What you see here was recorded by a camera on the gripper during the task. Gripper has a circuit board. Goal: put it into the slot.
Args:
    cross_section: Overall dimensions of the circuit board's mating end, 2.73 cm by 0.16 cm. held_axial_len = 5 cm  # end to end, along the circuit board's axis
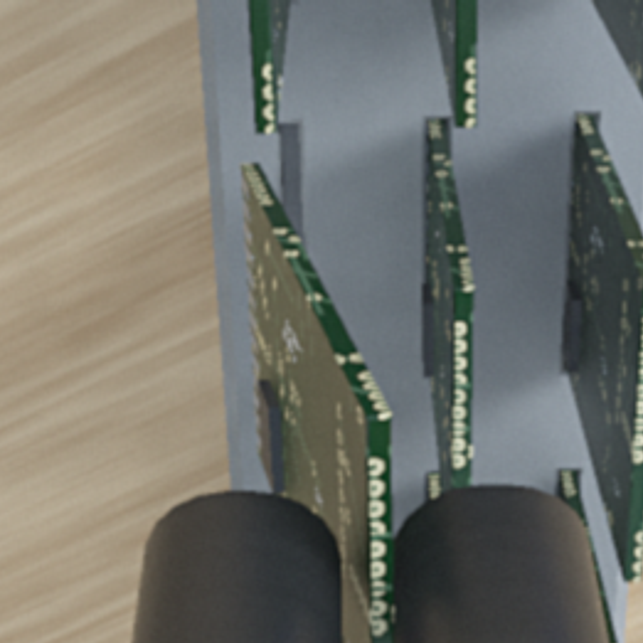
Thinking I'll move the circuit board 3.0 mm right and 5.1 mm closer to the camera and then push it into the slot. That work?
No. That move goes the wrong way. Swing the circuit board's tail end 11.5° left, pivoting on its tip. Move the circuit board 3.0 mm right and 5.1 mm farther from the camera. Then push it straight in.

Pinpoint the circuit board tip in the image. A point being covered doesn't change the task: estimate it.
[258, 313]

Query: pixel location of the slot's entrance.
[294, 257]

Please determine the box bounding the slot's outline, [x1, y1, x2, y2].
[278, 124, 309, 379]

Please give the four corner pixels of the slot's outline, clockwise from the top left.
[278, 124], [299, 124], [309, 379], [290, 379]

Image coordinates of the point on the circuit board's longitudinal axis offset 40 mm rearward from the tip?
[350, 533]

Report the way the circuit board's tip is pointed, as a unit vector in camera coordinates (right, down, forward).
[-0.19, -0.51, 0.84]

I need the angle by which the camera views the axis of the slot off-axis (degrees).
20.8°

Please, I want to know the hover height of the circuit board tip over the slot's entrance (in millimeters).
28.0 mm

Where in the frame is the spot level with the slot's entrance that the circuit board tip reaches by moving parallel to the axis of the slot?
[269, 207]
